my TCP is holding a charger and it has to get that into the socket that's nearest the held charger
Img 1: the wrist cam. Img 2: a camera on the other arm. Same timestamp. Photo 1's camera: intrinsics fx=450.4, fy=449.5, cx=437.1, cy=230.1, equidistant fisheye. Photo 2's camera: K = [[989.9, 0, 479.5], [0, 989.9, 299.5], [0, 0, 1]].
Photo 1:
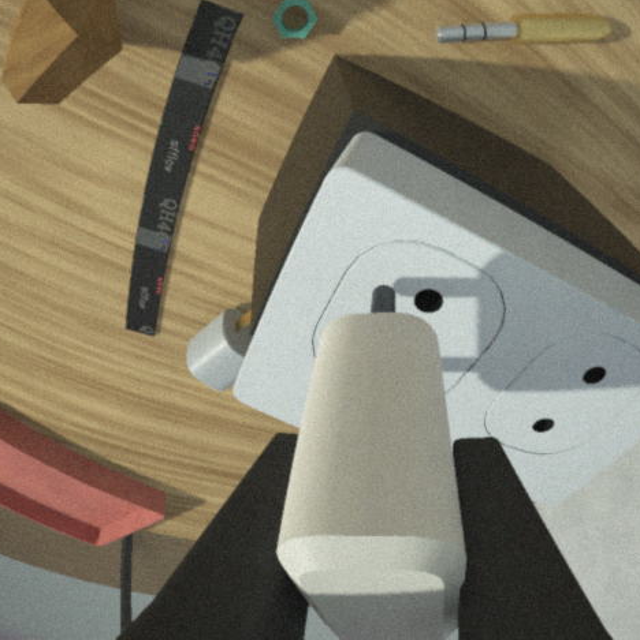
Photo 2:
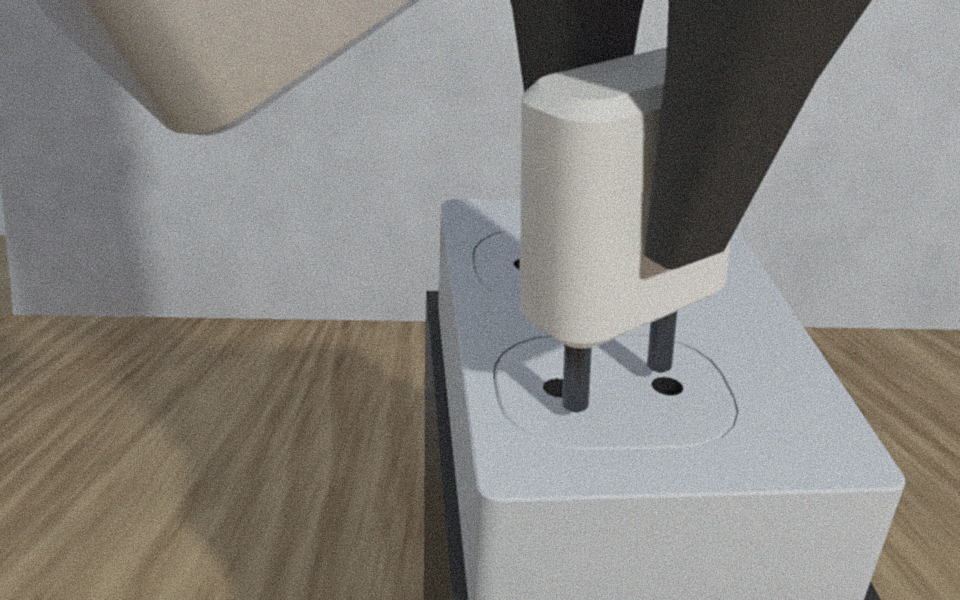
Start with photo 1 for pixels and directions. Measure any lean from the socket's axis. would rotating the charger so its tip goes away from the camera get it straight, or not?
no

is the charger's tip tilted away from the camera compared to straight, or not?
yes

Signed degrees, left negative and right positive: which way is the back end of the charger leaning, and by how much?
+3°

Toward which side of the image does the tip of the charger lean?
Left

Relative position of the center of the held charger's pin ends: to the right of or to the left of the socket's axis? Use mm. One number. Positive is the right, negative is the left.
-3

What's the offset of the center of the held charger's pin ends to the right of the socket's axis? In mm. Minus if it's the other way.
-3

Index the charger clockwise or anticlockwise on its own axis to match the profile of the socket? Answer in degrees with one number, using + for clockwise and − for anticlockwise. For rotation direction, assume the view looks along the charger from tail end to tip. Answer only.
31

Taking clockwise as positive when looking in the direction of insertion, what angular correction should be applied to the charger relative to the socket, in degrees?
31°

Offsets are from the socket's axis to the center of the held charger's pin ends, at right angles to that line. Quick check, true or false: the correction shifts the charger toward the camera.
False

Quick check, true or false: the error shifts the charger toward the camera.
True

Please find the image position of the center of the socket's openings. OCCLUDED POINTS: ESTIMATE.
(404, 335)

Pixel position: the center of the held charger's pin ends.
(387, 335)

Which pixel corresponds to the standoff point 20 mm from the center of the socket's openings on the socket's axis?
(399, 409)

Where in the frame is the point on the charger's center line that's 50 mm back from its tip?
(383, 591)

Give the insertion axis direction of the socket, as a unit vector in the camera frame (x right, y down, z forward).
[-0.01, -0.43, 0.90]

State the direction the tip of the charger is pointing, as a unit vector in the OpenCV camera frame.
[-0.07, -0.40, 0.91]

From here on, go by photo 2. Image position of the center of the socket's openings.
(613, 387)

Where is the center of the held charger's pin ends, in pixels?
(618, 386)

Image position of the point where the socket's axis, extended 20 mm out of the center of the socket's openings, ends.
(628, 287)

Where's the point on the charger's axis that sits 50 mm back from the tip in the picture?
(637, 96)

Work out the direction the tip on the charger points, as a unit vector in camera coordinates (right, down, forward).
[0.01, 0.87, 0.49]

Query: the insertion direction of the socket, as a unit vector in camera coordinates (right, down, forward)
[-0.05, 0.85, 0.52]

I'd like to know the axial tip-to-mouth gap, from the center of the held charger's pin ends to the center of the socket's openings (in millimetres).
3 mm

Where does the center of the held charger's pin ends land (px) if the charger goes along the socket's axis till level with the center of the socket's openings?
(616, 400)

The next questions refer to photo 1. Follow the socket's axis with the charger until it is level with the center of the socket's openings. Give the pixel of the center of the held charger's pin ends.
(388, 326)
